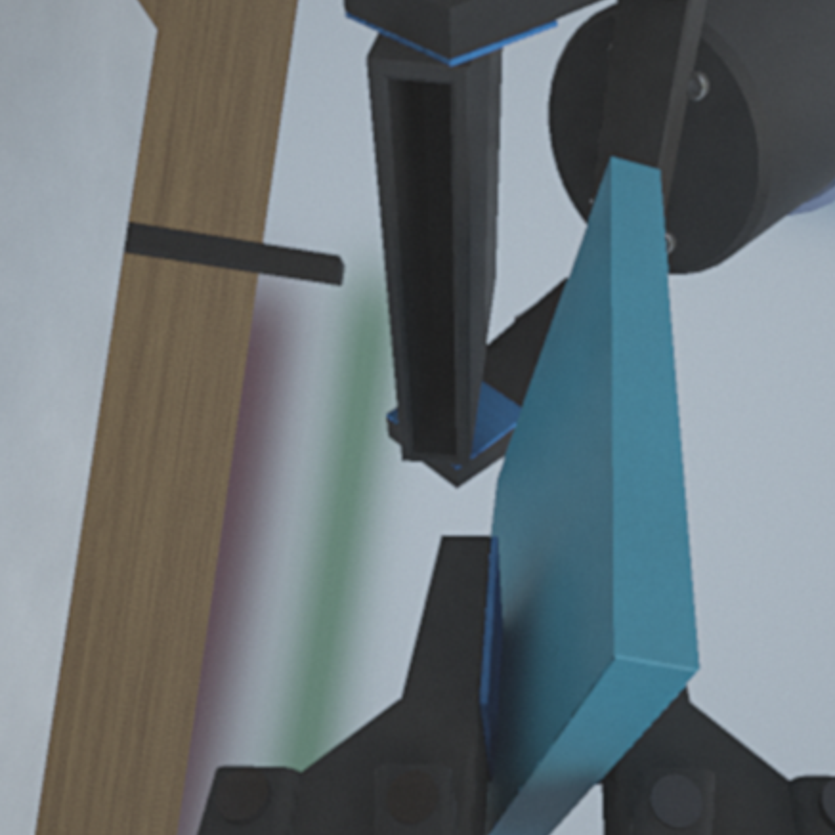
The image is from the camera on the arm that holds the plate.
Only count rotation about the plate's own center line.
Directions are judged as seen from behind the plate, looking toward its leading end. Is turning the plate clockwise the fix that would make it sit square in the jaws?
No
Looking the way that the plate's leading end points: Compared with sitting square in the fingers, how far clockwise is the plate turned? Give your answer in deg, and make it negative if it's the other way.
14
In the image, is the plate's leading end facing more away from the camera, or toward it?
Away
